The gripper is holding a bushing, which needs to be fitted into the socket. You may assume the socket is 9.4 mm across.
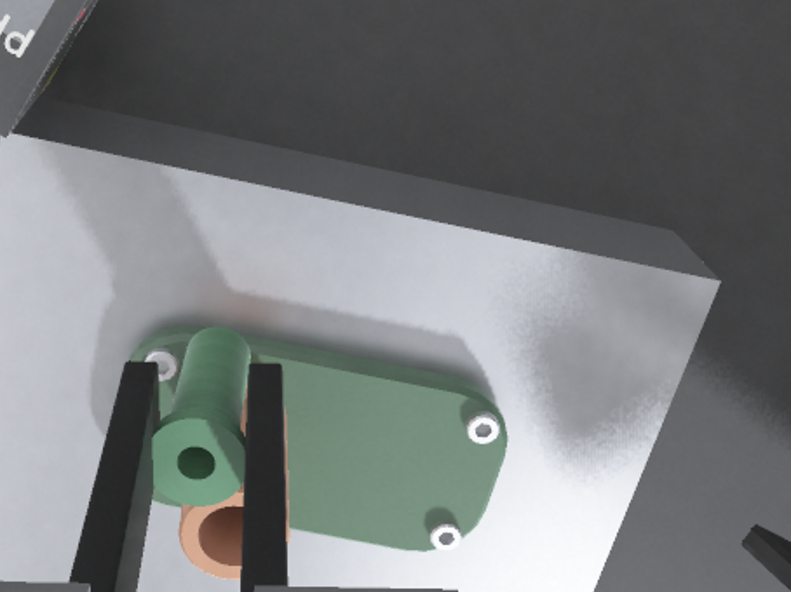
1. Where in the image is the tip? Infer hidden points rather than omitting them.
(218, 355)

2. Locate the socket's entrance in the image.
(234, 536)

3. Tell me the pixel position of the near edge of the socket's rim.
(236, 506)

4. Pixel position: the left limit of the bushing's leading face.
(186, 352)

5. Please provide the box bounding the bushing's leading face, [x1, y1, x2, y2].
[186, 326, 250, 383]

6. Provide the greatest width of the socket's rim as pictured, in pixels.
72 px

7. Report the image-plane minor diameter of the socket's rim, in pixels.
59 px

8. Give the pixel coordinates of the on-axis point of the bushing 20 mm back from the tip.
(198, 453)

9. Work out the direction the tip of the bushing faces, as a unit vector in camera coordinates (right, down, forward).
[0.07, -0.37, 0.92]

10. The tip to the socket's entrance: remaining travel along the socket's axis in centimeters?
0.76 cm

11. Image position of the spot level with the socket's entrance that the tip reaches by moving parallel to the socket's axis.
(221, 325)

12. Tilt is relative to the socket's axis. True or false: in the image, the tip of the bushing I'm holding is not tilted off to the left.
True

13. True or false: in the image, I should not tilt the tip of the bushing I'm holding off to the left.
False

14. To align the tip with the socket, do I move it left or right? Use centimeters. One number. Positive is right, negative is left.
0.33

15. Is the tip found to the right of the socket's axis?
No

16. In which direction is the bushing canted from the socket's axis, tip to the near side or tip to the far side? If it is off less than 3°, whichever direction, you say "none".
none

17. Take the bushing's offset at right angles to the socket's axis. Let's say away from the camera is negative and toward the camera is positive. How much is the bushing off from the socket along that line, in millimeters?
+30.2 mm

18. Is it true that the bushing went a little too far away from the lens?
No
